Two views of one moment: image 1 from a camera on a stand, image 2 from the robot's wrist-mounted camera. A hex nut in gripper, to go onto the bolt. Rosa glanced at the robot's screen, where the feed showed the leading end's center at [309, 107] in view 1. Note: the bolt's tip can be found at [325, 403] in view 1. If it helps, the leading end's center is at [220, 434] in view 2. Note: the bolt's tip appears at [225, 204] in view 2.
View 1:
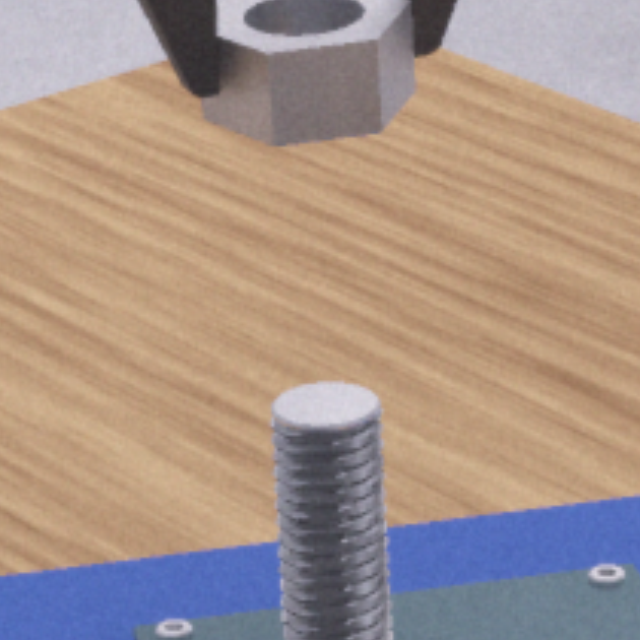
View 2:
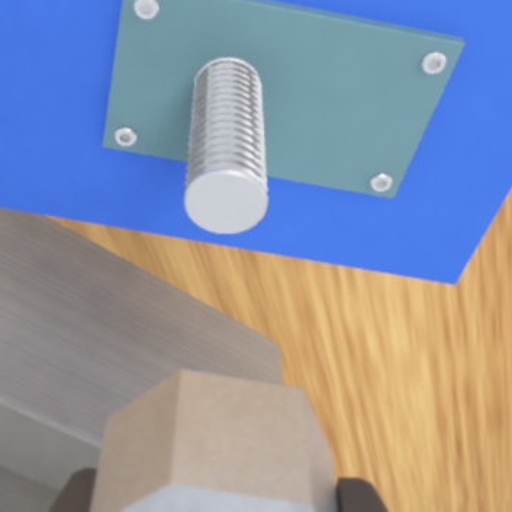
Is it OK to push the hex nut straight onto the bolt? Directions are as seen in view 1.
Yes. It's lined up and straight, so guide it straight on.
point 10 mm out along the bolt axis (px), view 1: [321, 338]
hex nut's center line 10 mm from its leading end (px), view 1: [305, 38]
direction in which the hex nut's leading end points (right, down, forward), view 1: [0.10, 0.90, 0.43]
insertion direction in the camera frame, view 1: [0.10, 0.91, 0.41]
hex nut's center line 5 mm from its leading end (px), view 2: [219, 473]
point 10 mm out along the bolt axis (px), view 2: [224, 243]
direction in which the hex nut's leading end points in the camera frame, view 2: [0.06, -0.57, 0.82]
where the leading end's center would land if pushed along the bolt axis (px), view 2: [225, 204]
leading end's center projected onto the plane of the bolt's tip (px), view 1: [325, 403]
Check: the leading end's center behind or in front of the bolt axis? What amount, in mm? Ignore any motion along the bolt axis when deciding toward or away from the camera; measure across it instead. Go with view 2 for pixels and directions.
0.0 mm
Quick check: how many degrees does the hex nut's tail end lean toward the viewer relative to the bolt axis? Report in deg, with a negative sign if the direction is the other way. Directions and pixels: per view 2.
-1
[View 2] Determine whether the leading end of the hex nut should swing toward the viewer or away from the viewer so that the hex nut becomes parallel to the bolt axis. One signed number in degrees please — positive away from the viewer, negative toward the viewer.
1
